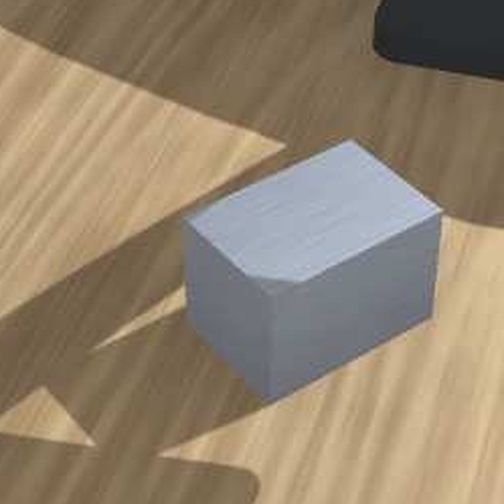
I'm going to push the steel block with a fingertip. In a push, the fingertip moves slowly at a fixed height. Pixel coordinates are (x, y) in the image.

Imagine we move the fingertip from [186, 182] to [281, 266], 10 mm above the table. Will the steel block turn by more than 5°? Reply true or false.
false
